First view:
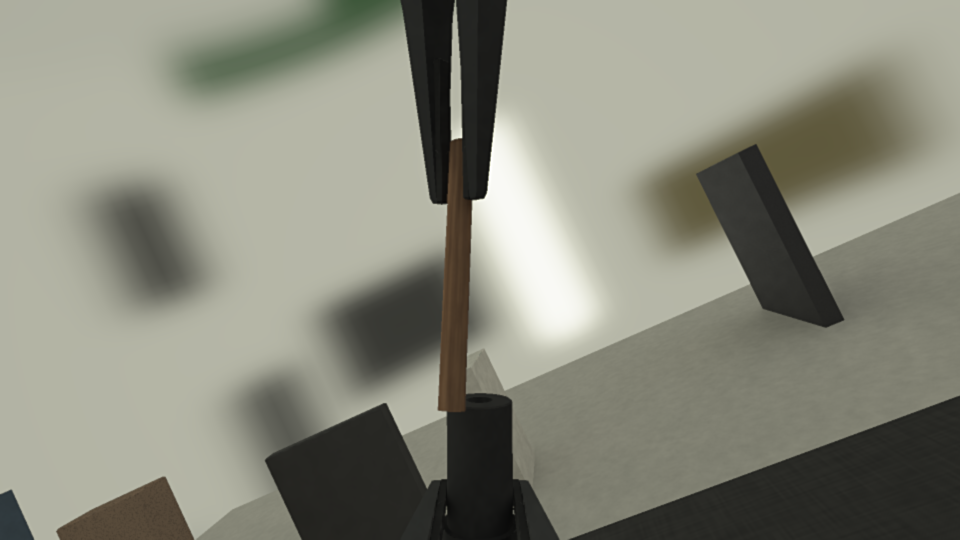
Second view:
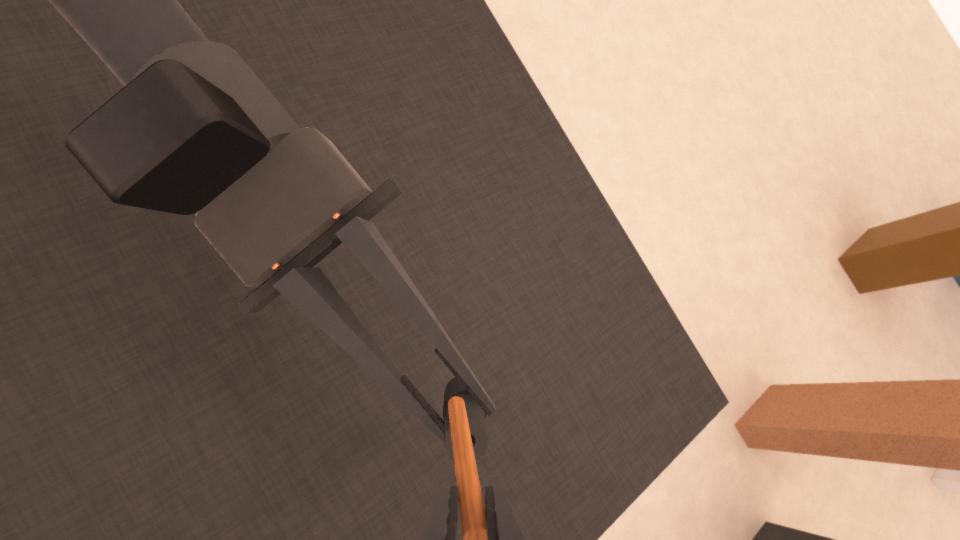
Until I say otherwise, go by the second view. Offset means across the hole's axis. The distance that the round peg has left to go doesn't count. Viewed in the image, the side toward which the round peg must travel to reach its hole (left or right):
Right
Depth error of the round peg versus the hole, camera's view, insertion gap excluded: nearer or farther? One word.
nearer
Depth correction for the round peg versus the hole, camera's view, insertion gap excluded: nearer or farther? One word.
farther
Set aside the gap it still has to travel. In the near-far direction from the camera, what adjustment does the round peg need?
Move it farther from the camera.
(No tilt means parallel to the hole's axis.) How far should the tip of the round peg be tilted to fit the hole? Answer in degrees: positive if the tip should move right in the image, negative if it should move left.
+4°
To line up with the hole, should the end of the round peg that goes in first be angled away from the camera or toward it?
away
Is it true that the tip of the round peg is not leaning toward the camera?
No
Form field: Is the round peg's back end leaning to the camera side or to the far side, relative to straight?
The back end leans 8° to the far side.
